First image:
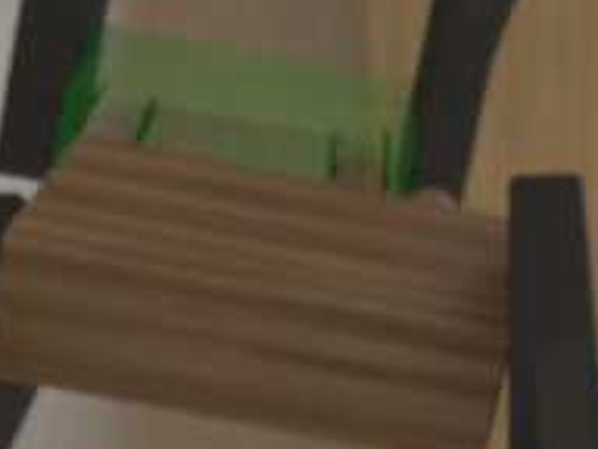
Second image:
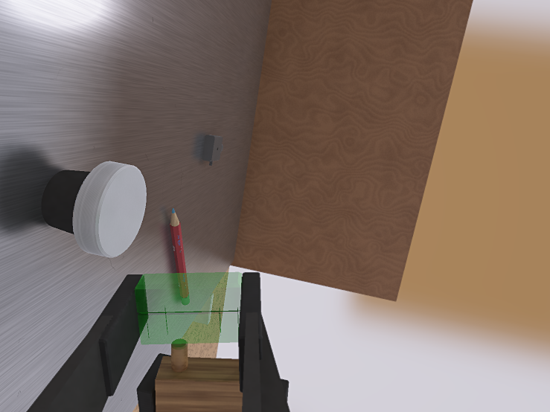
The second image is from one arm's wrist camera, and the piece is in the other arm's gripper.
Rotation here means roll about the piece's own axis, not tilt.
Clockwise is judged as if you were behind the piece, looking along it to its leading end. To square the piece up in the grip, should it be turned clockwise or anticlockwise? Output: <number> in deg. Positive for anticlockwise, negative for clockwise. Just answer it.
13.7
